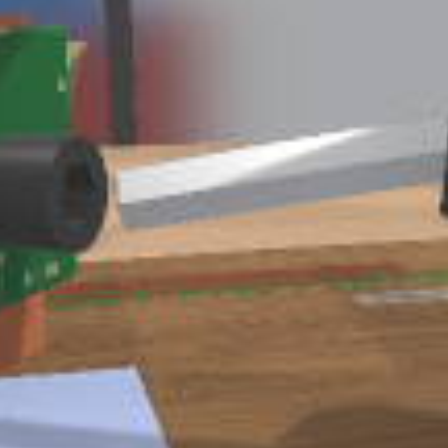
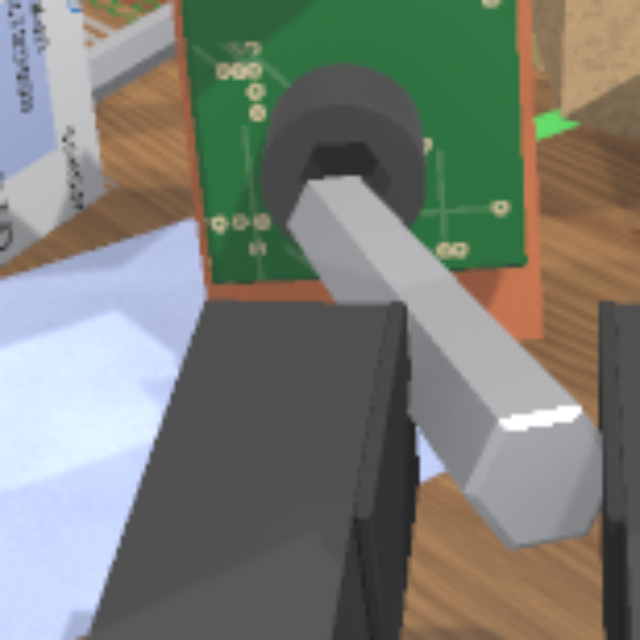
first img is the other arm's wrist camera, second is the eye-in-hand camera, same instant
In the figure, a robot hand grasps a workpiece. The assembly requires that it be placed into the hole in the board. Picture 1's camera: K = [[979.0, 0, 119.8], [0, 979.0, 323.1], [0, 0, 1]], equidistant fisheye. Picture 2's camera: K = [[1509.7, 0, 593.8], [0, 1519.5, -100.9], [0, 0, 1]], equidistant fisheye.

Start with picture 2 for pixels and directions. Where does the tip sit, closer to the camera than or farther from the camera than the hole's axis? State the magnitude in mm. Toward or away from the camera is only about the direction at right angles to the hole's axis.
Farther, 0.4 mm

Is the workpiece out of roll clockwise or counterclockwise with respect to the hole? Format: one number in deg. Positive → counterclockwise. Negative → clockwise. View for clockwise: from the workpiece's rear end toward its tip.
-1

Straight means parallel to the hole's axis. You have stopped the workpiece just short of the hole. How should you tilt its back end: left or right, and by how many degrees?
Left, 11°

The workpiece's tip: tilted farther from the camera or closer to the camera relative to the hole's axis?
Farther

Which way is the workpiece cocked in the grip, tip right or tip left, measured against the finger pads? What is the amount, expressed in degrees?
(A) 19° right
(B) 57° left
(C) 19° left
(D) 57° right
C
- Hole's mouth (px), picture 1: (79, 194)
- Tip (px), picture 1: (124, 200)
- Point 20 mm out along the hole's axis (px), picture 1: (203, 200)
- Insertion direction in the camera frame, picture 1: [-0.88, -0.10, 0.47]
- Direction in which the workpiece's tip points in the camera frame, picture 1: [-0.94, 0.13, 0.33]
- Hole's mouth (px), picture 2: (343, 183)
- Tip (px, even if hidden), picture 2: (335, 218)
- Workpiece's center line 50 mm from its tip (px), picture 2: (466, 384)
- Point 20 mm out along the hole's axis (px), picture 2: (340, 269)
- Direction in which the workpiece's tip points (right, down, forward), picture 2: [-0.34, -0.03, 0.94]
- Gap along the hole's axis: 8.0 mm
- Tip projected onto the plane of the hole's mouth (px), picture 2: (336, 186)
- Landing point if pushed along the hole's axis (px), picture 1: (76, 197)

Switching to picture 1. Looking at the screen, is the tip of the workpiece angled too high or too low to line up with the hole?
Too low
